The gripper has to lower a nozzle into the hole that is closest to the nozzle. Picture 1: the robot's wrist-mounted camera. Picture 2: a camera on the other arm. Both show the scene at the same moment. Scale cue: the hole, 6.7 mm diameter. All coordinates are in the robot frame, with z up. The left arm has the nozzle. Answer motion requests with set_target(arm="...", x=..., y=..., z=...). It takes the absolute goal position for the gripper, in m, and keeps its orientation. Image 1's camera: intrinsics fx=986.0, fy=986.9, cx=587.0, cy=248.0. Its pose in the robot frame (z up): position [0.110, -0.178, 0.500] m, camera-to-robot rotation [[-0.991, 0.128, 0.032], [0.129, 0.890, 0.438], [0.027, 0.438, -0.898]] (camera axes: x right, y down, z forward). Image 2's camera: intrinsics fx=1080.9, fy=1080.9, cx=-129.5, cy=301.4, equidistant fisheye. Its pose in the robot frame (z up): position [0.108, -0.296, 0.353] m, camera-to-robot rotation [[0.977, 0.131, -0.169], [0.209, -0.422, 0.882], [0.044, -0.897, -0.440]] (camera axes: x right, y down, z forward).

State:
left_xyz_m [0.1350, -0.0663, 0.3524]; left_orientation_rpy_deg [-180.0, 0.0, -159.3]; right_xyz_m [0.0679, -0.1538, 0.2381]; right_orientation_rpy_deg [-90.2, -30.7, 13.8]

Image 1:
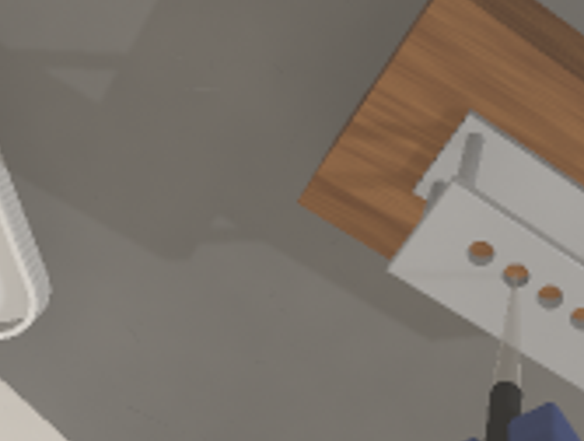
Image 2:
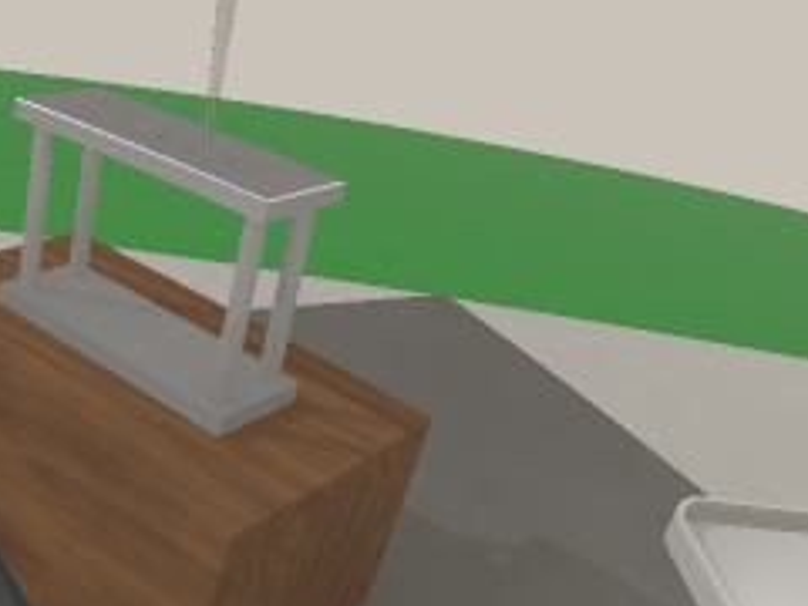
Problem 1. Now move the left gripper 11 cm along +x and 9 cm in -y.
set_target(arm="left", x=0.2450, y=-0.1563, z=0.3524)
